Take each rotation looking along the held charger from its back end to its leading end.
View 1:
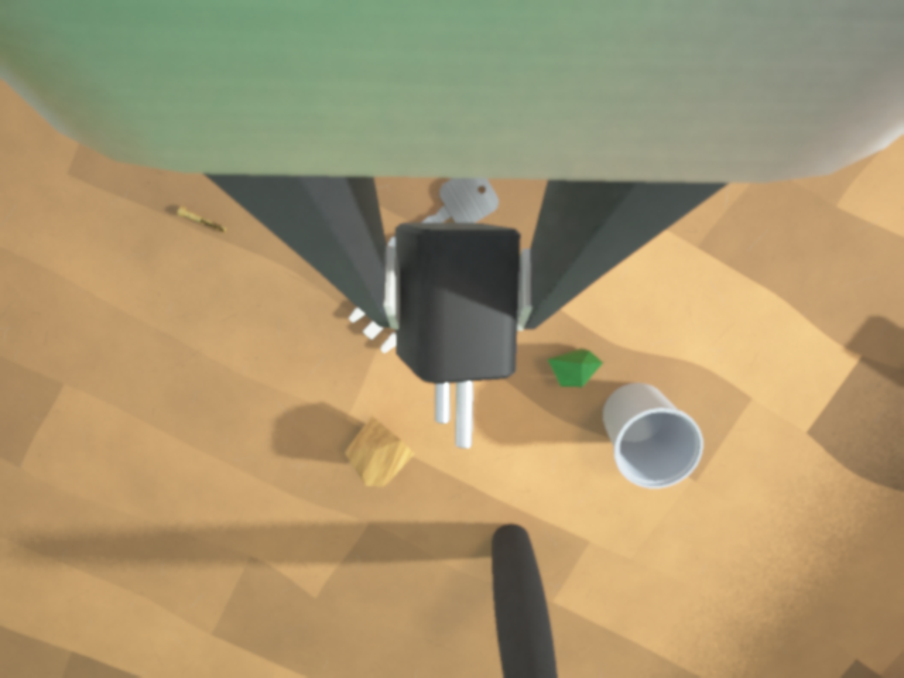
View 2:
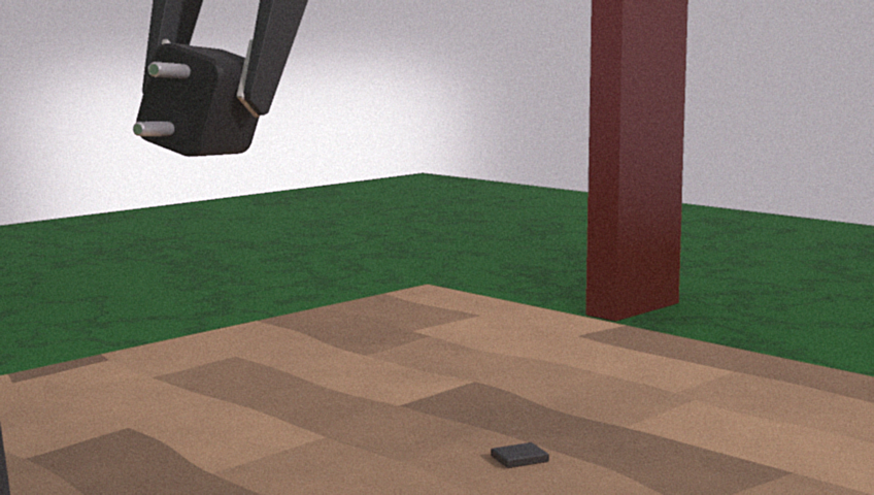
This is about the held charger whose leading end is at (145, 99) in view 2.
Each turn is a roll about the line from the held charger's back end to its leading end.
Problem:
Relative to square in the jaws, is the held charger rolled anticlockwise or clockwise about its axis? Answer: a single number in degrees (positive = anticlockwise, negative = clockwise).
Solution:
18
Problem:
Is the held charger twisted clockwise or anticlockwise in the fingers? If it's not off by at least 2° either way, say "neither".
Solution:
anticlockwise
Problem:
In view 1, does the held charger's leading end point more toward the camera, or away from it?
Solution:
away
